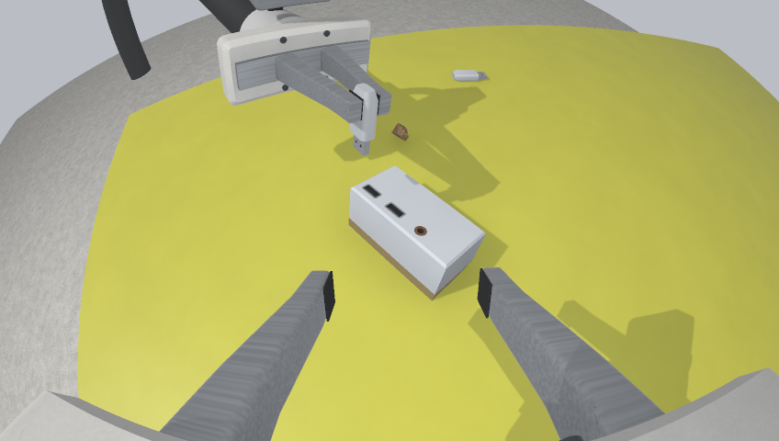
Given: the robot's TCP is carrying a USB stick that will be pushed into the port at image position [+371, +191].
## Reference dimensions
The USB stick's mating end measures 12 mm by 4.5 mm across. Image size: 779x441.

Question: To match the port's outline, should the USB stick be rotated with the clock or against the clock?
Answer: against
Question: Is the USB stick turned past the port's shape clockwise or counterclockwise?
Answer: clockwise
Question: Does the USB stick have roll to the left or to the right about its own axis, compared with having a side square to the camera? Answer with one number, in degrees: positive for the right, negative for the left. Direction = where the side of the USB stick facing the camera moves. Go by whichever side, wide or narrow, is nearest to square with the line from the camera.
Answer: 34
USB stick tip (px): [361, 150]
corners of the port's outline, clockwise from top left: [363, 187], [368, 184], [380, 194], [375, 197]
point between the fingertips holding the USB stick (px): [370, 108]
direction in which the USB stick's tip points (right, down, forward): [-0.11, 0.67, 0.74]
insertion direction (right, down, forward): [-0.11, 0.67, 0.73]
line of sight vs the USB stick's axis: 54°
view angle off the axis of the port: 48°
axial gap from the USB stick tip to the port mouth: 32.0 mm
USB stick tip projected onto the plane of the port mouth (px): [358, 188]
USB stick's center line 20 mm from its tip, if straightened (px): [363, 122]
